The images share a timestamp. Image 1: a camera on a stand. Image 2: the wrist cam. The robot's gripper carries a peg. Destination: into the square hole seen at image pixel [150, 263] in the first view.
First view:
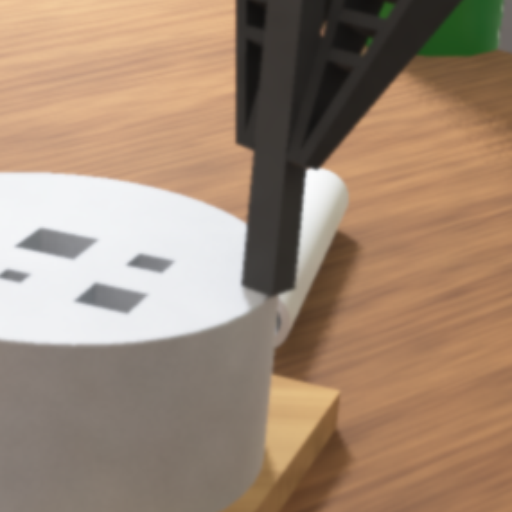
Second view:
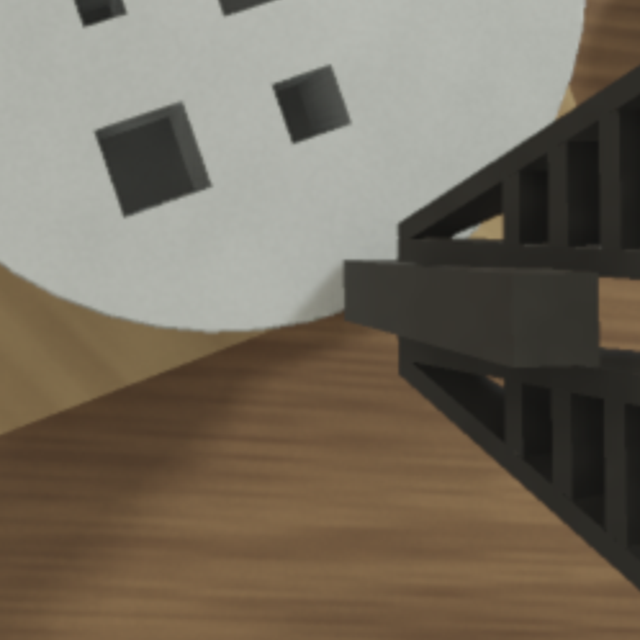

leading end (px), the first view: x=267, y=287
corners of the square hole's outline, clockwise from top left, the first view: x=124, y=265, x=139, y=252, x=176, y=260, x=162, y=273
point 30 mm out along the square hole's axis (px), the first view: x=160, y=113
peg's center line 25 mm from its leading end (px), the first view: x=280, y=157
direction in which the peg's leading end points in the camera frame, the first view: [-0.03, 0.96, 0.27]
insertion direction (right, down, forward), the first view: [-0.01, 0.95, 0.30]
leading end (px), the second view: x=372, y=289
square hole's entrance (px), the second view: x=311, y=104
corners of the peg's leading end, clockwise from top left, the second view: x=343, y=259, x=401, y=258, x=402, y=318, x=344, y=320
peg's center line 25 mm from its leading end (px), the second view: x=428, y=298
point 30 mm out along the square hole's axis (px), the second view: x=358, y=81
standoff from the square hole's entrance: 0.3 mm
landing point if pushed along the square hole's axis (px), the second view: x=372, y=289
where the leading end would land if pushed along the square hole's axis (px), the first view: x=267, y=289
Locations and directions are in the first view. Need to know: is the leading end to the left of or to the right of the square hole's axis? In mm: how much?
21.8 mm right
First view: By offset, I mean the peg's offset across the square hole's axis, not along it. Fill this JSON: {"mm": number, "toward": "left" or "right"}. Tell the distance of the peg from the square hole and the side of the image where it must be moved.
{"mm": 21.8, "toward": "left"}
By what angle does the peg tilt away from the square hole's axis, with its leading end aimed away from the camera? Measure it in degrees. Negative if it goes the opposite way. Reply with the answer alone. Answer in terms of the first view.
-2
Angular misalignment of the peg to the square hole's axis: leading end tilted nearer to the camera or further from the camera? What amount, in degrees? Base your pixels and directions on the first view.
2° nearer
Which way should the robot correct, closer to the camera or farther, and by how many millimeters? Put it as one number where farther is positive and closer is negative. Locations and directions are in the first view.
+7.5 mm
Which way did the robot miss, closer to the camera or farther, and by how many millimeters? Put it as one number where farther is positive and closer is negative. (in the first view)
-7.5 mm
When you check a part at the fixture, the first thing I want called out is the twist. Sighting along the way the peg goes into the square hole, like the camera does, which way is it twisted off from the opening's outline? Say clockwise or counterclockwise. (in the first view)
clockwise
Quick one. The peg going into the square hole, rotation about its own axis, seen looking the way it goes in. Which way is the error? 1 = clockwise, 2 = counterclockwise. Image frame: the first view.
1
